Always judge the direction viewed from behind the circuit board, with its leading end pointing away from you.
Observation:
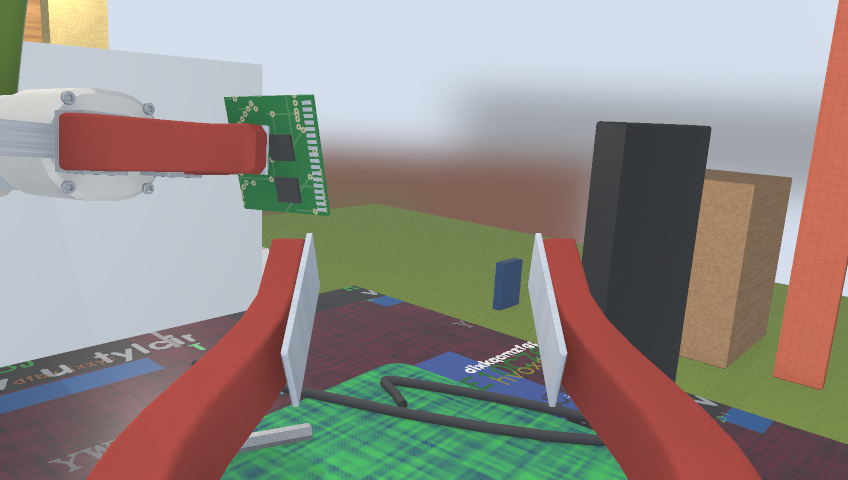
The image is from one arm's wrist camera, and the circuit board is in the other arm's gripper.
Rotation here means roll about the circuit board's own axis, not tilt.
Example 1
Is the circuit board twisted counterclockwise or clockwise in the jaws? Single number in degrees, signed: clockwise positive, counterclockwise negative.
16
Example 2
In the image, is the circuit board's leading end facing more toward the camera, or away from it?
Toward
